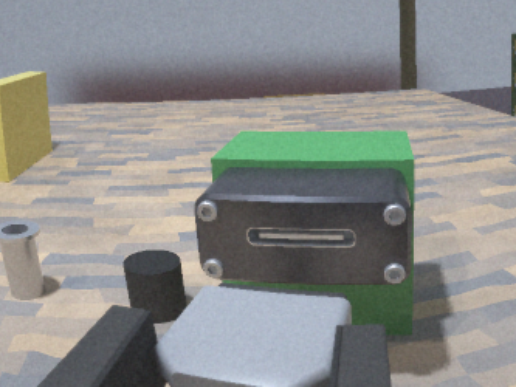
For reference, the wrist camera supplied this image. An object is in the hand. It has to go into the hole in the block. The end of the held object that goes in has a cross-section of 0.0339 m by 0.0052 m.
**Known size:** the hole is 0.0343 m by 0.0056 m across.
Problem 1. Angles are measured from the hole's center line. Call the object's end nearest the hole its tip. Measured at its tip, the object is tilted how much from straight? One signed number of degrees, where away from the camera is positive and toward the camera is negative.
-2°

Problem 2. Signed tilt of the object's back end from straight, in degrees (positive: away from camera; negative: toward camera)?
+2°

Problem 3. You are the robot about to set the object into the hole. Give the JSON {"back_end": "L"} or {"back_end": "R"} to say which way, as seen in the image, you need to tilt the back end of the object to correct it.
{"back_end": "R"}

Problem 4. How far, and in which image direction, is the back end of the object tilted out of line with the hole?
5° to the left

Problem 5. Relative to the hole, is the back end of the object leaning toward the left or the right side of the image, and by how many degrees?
Toward the left side, 5 degrees
